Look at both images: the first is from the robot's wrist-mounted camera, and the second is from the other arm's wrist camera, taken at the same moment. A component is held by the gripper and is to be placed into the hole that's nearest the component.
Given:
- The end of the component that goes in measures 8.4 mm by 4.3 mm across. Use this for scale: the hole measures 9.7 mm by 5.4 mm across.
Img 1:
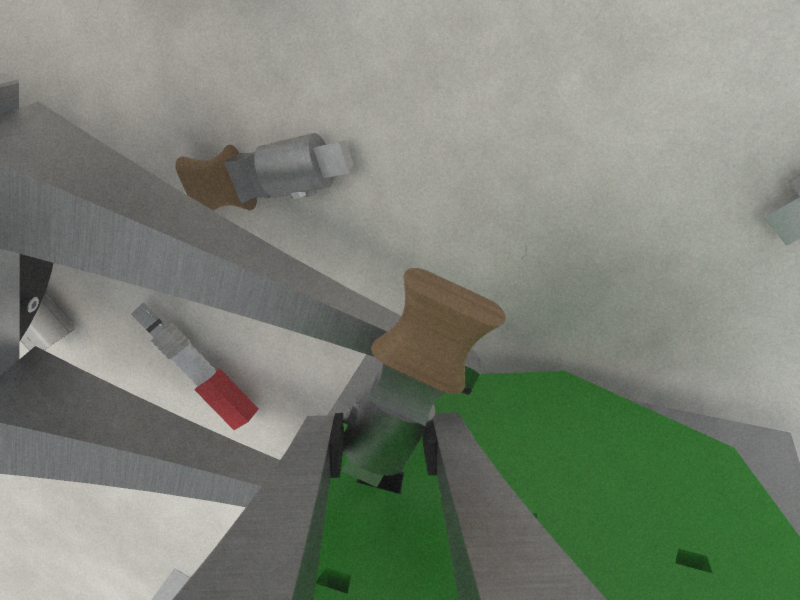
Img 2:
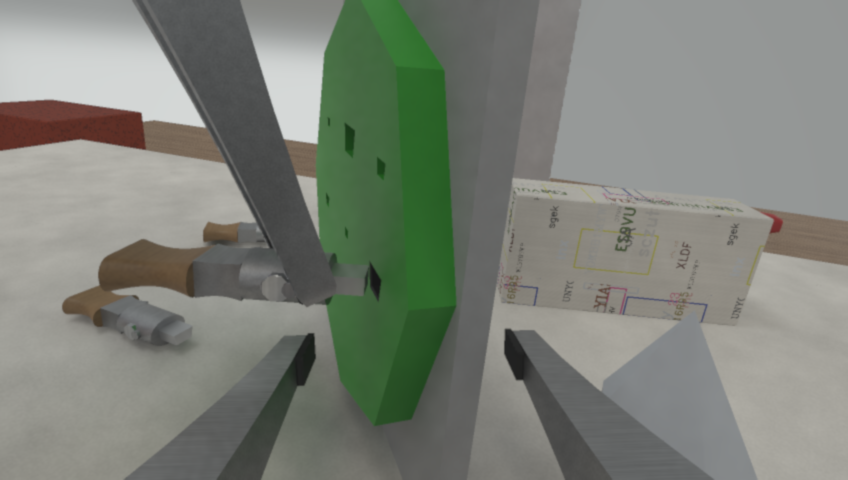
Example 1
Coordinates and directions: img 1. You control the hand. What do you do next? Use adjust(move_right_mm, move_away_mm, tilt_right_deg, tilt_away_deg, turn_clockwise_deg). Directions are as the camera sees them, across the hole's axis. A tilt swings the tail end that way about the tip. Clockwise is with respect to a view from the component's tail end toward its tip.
adjust(4.5, 0.8, -19, 7, 5)
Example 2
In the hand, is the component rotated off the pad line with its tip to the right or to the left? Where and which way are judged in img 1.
Left
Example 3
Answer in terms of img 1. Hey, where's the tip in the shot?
(362, 472)
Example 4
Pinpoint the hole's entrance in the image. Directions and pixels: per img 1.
(382, 477)
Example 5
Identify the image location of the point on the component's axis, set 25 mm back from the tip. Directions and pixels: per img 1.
(400, 398)
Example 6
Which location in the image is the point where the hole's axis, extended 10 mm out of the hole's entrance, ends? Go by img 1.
(381, 445)
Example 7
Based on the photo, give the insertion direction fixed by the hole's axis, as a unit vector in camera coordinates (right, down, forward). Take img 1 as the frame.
[0.00, 0.85, 0.52]
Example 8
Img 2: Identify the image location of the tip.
(366, 281)
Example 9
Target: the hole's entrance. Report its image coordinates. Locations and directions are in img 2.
(374, 282)
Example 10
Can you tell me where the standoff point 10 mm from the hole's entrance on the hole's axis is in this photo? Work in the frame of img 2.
(330, 285)
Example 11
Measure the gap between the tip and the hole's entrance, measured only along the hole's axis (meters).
0.0030 m
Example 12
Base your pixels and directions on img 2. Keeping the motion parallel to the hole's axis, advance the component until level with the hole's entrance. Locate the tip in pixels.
(379, 280)
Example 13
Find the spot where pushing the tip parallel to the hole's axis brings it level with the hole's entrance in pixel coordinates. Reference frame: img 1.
(362, 481)
